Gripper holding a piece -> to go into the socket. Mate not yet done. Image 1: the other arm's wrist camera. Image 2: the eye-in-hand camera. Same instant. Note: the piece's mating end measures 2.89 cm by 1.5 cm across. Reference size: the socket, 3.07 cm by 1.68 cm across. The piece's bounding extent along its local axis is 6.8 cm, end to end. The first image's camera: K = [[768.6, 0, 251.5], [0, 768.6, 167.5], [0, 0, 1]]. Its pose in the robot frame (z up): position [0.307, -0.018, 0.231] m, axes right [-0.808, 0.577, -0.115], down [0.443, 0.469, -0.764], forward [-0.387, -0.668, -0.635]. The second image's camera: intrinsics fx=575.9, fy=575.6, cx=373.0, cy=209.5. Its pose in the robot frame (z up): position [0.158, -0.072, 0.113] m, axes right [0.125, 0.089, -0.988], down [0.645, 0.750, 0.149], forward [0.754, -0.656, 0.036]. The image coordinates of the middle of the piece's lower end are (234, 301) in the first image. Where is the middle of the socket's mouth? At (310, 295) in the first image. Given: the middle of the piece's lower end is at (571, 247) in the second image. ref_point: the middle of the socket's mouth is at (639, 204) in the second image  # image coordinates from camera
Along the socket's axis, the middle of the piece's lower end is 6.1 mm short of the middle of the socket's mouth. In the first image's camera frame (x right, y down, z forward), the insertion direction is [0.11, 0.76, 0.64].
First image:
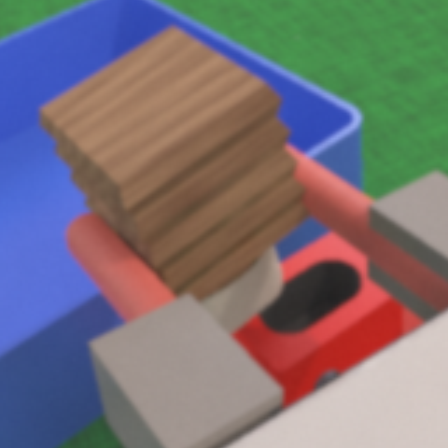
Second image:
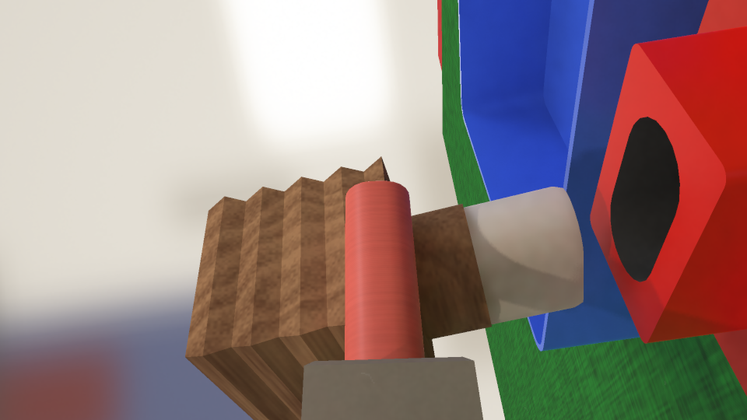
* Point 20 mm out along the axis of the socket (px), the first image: (305, 241)
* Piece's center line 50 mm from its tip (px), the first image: (177, 163)
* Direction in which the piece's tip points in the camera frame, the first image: [0.23, 0.70, 0.68]
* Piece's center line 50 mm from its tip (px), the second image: (321, 302)
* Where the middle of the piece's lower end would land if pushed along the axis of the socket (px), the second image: (603, 242)
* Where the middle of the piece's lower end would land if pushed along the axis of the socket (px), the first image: (237, 316)
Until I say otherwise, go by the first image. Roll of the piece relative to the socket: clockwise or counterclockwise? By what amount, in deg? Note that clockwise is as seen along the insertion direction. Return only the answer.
Counterclockwise, 1.7 degrees
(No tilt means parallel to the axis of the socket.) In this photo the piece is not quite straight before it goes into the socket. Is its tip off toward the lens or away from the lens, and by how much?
Away from the lens, 3.8°
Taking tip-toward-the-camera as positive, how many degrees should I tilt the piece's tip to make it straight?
3.8 degrees
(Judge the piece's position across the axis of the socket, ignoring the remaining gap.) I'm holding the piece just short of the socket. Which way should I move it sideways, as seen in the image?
Right.
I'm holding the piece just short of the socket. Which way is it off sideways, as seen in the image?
Left.
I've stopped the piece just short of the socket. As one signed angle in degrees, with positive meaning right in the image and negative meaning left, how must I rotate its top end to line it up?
6.9°
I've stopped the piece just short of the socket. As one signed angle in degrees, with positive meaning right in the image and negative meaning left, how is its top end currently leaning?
-6.9°
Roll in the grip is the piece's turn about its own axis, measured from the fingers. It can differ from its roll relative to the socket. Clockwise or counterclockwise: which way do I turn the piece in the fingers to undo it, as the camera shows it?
clockwise
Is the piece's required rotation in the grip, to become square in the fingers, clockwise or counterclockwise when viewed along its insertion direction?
Clockwise
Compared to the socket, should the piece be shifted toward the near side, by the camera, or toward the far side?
Toward the far side, 3.7 mm.
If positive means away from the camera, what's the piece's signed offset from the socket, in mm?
-3.7 mm
